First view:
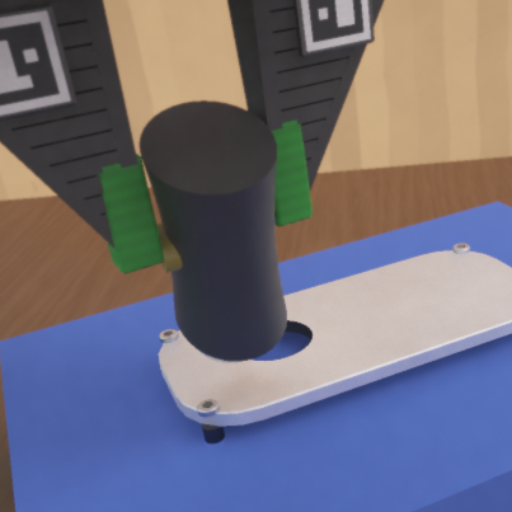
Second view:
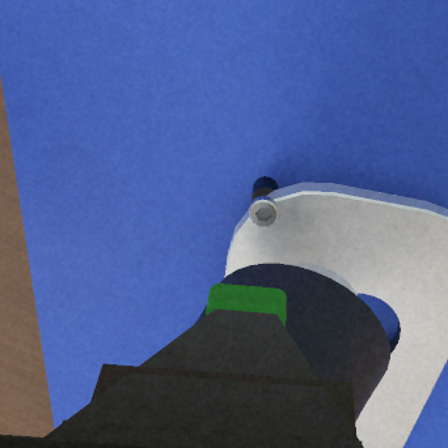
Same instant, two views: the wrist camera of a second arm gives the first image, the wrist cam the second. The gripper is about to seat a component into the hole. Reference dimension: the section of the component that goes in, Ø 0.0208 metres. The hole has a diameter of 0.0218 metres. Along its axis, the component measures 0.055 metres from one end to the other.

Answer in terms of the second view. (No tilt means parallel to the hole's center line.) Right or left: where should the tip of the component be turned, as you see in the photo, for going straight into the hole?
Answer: left
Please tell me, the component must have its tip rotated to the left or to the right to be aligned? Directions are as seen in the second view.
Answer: To the left.
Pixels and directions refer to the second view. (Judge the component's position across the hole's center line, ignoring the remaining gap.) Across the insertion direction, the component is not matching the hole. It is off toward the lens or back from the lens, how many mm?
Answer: Toward the lens, 16 mm.
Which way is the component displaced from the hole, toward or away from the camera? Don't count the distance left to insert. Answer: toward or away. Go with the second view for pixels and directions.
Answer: toward
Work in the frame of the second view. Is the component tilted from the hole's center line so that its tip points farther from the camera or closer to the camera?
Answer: farther
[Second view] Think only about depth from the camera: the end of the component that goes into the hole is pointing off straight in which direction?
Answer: Away from the camera
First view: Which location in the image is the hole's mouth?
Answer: (273, 339)
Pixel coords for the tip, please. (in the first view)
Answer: (233, 332)
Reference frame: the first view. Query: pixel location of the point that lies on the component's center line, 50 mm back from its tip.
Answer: (210, 165)
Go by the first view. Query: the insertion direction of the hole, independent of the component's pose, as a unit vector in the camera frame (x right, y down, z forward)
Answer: [0.11, 0.88, 0.45]
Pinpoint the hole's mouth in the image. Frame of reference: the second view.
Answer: (349, 335)
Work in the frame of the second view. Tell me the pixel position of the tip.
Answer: (311, 313)
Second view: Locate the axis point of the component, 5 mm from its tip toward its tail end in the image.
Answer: (303, 326)
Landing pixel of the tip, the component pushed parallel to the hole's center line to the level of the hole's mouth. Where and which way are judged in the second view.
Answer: (310, 276)
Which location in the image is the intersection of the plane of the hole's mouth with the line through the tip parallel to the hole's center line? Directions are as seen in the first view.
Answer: (241, 373)
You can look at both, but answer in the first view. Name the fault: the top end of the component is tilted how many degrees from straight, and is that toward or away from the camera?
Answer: 19 degrees toward the camera
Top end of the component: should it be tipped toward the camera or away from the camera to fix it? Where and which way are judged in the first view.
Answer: away
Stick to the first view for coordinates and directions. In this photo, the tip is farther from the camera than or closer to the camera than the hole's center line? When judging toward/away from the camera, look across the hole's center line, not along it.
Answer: closer
